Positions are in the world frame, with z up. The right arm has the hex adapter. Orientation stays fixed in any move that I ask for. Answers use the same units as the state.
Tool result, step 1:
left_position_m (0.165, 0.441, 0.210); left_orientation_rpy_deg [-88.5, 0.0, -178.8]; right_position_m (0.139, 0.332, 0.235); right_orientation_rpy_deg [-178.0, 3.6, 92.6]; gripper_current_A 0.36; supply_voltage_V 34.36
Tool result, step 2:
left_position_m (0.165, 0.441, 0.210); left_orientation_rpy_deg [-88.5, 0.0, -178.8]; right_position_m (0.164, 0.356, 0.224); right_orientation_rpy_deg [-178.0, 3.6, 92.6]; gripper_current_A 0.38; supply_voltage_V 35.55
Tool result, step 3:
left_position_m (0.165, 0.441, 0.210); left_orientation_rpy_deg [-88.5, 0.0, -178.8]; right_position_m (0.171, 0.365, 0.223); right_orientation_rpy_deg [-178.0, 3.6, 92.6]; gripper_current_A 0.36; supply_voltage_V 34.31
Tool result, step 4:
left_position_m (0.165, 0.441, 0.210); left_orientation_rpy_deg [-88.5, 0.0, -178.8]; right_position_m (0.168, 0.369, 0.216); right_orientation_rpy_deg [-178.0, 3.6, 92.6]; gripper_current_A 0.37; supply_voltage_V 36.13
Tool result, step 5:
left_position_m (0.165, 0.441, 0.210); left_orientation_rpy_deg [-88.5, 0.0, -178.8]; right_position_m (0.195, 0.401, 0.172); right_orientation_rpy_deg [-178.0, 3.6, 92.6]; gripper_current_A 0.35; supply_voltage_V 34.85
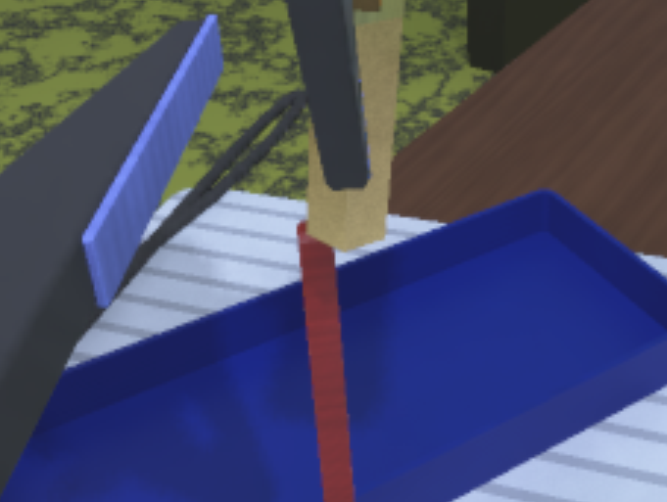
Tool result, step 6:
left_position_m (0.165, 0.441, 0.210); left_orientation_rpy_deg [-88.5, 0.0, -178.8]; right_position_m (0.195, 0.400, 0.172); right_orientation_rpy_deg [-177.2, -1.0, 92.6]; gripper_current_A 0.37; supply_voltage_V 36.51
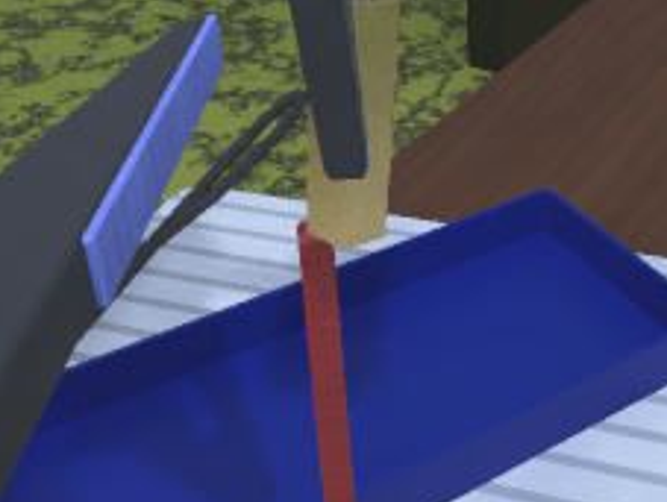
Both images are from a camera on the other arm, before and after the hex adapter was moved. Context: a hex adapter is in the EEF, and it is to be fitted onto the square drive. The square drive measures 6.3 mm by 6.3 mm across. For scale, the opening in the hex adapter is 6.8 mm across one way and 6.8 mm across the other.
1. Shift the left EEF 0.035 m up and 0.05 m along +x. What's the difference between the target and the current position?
(0.050, 0.000, 0.035)

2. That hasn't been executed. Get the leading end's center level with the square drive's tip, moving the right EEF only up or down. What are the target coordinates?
(0.195, 0.400, 0.169)

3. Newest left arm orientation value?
[-88.5, 0.0, -178.8]
